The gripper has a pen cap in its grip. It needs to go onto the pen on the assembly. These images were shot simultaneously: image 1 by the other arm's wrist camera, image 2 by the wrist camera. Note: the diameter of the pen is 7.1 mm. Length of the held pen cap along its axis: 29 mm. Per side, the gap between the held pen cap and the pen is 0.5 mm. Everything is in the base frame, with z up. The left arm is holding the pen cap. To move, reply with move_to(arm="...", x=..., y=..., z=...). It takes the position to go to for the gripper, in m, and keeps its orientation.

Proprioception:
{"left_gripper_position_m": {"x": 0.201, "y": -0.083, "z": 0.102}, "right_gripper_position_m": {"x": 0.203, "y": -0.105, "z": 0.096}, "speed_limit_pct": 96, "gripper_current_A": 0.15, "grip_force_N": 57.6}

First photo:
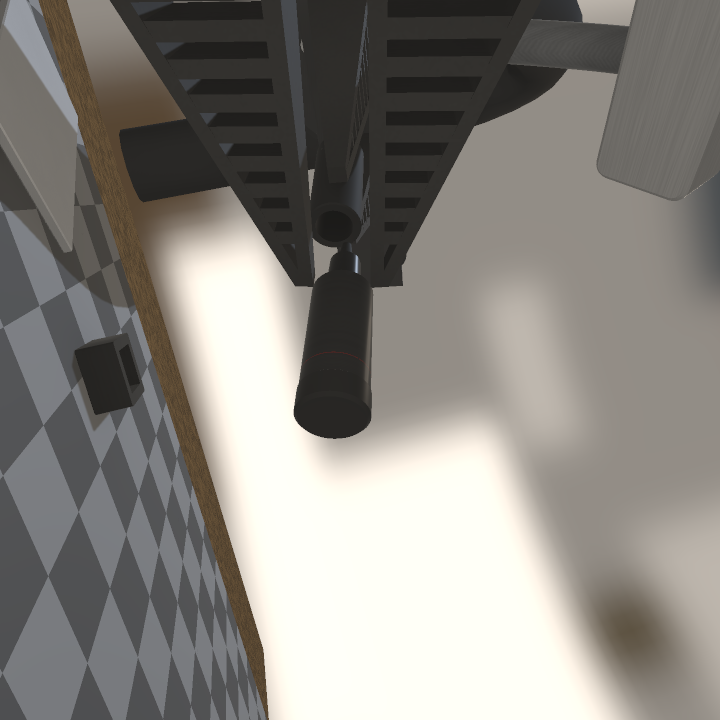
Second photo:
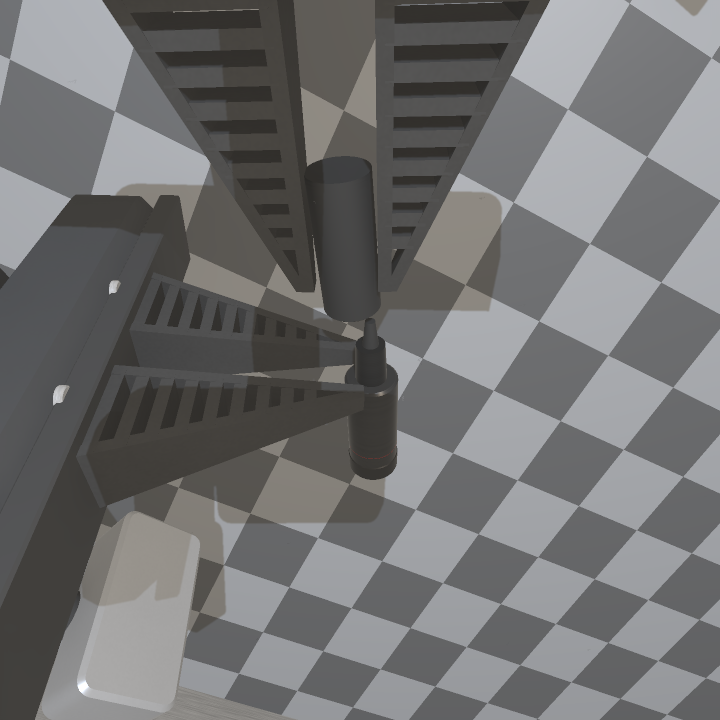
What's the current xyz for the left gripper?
{"x": 0.201, "y": -0.083, "z": 0.102}
